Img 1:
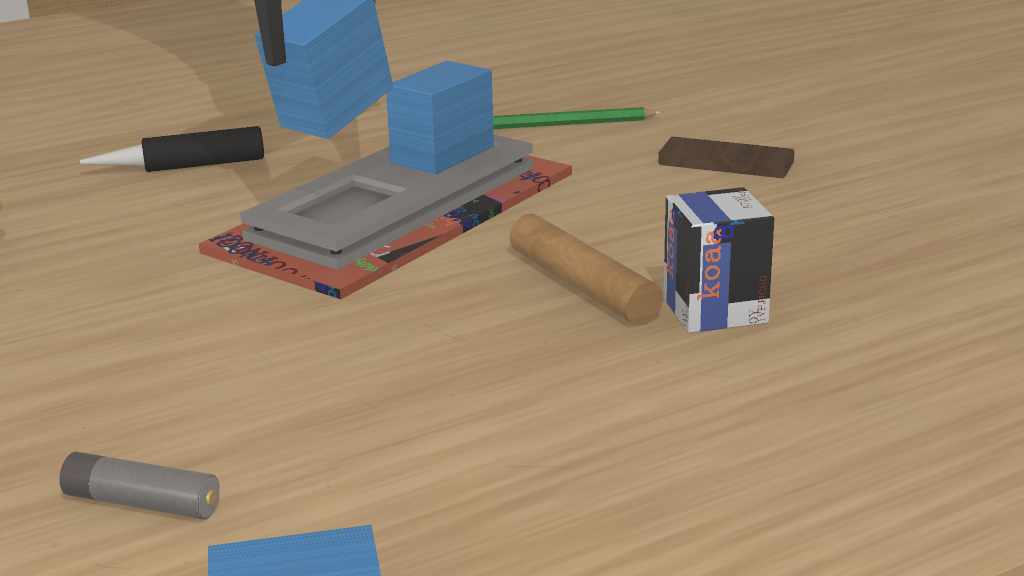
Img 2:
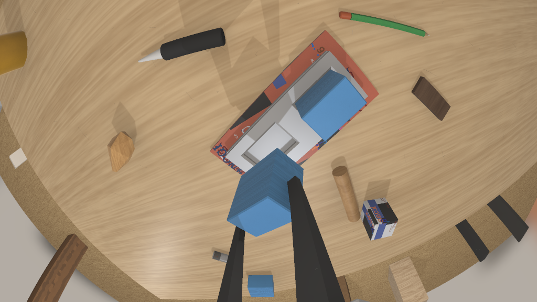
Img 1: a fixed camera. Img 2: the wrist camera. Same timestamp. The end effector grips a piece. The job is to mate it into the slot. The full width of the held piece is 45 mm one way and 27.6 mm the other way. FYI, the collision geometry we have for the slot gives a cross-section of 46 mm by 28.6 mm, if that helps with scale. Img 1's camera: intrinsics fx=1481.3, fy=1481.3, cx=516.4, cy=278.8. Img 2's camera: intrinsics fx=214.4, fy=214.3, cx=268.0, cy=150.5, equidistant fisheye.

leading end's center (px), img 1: [337, 108]
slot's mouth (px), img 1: [343, 198]
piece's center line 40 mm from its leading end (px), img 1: [317, 26]
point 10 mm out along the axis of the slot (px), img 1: [341, 177]
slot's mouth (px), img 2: [269, 149]
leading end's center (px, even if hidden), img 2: [271, 172]
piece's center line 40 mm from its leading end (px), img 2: [262, 213]
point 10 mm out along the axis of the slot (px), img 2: [269, 154]
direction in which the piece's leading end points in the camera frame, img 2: [0.15, -0.62, 0.77]
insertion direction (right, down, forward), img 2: [0.00, -0.47, 0.88]
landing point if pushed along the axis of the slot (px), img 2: [270, 148]
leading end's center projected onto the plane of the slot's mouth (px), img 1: [344, 197]

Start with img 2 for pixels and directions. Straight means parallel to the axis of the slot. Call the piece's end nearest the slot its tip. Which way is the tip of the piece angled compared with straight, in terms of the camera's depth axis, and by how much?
Toward the camera, 11°

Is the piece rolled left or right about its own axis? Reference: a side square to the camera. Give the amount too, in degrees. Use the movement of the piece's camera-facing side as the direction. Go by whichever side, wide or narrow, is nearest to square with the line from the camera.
right, 34°

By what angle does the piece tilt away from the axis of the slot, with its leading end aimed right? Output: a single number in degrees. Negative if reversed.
9
